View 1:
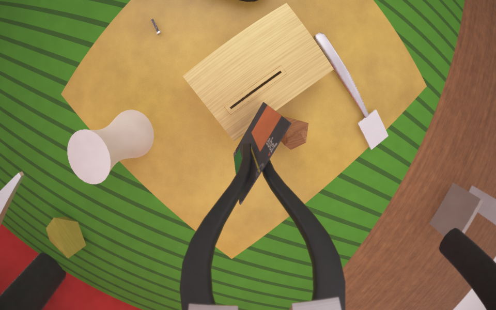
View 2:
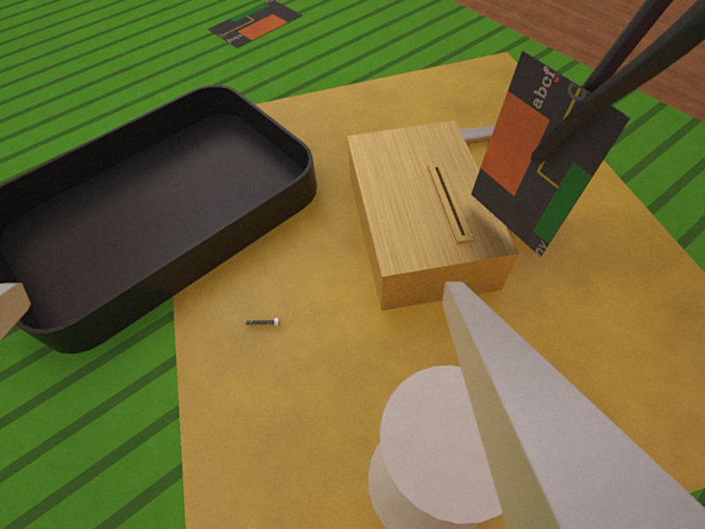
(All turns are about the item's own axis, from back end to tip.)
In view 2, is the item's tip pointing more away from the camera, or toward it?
away

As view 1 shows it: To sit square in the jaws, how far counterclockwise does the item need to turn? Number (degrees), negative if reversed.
+31

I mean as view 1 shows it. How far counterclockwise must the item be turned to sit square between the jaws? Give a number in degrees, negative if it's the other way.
+31

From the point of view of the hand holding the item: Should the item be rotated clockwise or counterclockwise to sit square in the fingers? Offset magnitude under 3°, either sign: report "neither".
counterclockwise

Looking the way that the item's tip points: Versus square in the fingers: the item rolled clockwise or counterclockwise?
clockwise
